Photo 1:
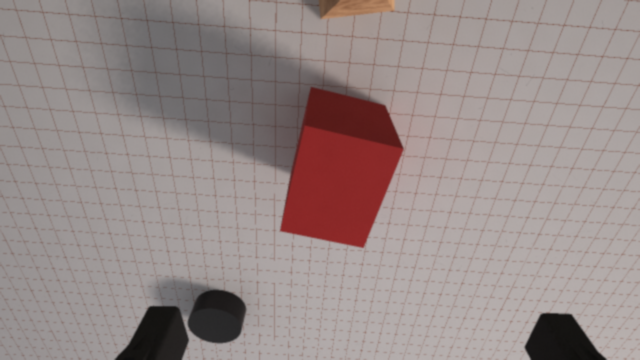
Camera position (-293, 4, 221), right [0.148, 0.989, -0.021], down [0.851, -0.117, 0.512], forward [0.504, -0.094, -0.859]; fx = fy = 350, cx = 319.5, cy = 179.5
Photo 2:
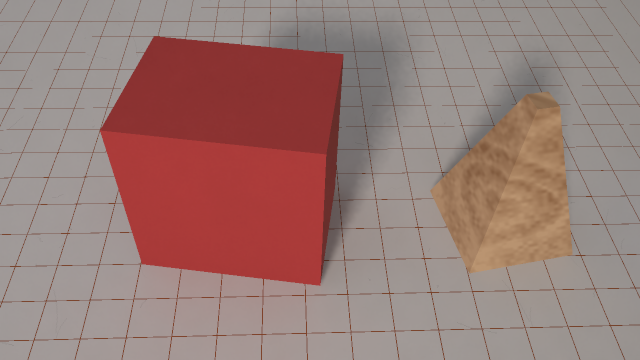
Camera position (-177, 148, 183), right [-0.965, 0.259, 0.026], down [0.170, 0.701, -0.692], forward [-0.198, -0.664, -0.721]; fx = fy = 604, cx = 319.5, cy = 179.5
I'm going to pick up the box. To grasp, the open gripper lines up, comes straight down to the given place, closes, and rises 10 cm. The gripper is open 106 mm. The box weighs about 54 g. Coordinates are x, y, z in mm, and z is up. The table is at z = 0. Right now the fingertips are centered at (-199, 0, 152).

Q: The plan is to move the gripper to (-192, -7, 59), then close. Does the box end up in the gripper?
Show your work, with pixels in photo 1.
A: Open fingertips: (237, 186) and (431, 189)
Their height above the table: 59 mm
Way in: clear.
The fingers overlap it by 6 mm from their tips.
Width at the pads: 54 mm
Once gripped, the pads press on it about 15° from head-on.
Weight: about 54 g
Center of mass: (336, 163), 1 mm horizontally from the middle of where it's gripped
The pads can hold that.
Answer: Yes
